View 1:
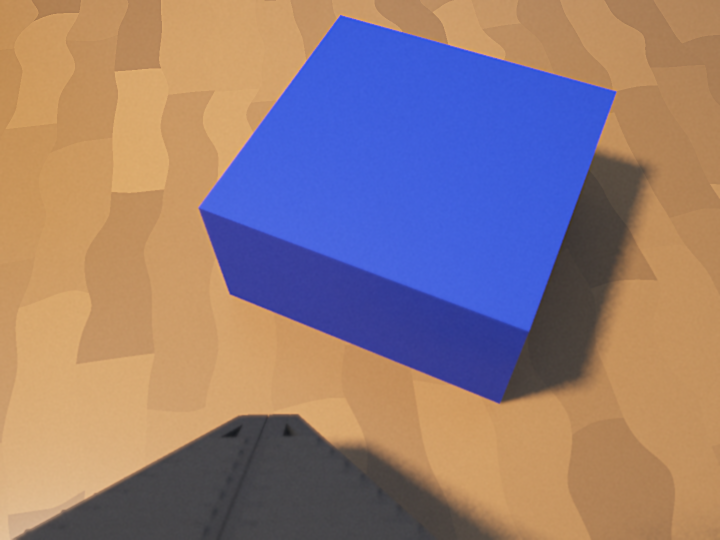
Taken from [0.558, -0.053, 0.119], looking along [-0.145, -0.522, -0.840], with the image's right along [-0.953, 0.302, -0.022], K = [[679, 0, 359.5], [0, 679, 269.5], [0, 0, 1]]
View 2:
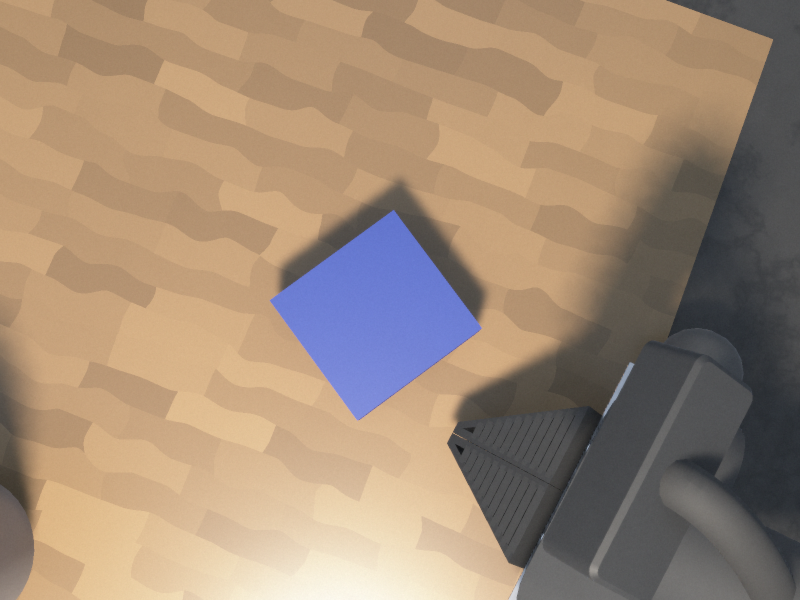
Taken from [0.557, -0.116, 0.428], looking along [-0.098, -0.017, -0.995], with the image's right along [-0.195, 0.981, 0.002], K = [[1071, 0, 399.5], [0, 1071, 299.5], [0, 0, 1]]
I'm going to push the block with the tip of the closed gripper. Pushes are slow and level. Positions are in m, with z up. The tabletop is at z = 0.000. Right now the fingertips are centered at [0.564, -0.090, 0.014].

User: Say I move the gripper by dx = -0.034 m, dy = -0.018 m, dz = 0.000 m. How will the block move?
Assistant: It slides, and turns counterclockwise by about 15° (seen from above).
